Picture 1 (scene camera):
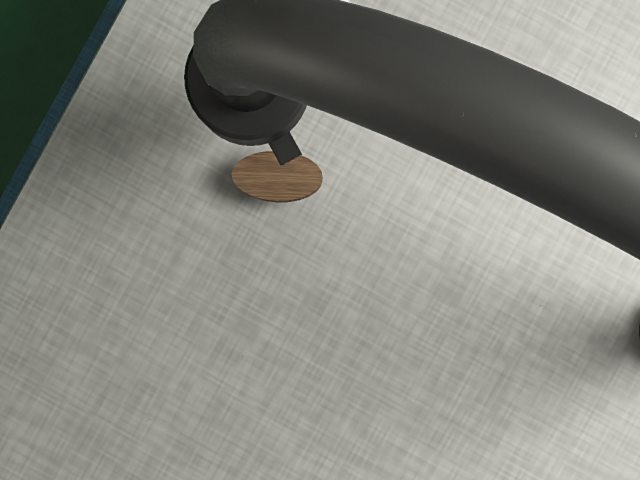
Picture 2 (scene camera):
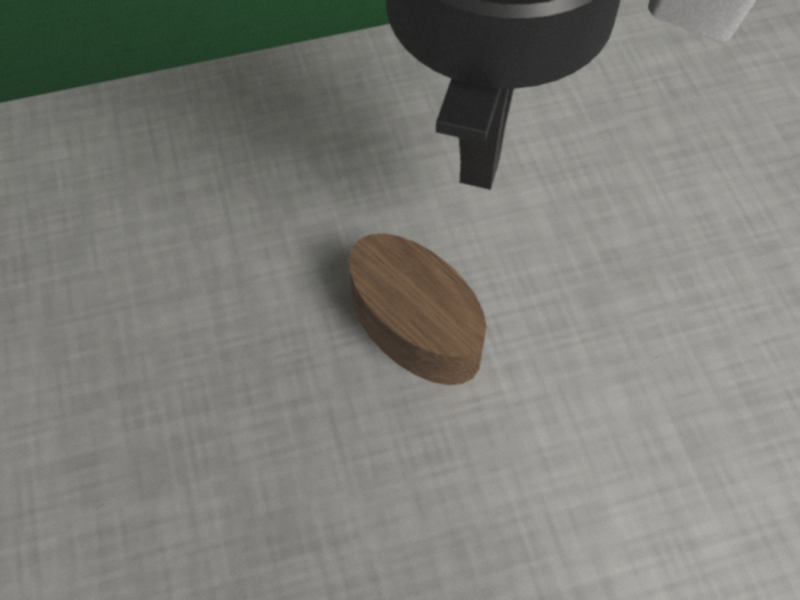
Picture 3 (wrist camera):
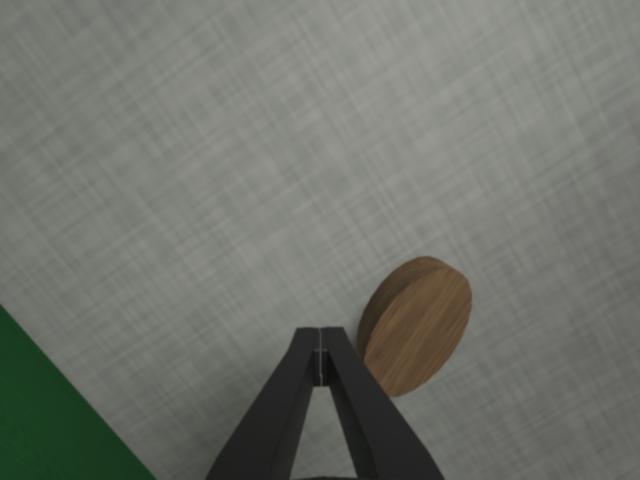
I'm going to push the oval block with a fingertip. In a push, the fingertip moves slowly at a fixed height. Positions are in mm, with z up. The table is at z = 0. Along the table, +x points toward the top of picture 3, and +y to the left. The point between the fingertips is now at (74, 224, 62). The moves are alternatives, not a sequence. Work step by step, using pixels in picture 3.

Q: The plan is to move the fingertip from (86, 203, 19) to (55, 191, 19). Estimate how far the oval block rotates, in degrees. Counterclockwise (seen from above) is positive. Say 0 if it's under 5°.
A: Center of mass: (408, 323)
Path: (359, 282) to (381, 337)
Looking along the push, its line passes 17 mm right of the center of mass.
Pushing on the right turns it counterclockwise.
Answer: 32

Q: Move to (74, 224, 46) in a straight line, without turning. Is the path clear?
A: Path of the gripper's tip: (320, 343) to (319, 325)
Height above the table: 62 mm to 46 mm
Nothing is in the way.
Answer: Yes.

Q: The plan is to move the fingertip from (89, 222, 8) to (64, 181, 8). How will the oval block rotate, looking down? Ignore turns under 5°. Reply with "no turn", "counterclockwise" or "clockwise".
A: Center of mass: (408, 323)
Path: (324, 269) to (394, 312)
The line of the push goes through the center of mass.
That leaves almost no lever to turn it.
Answer: no turn
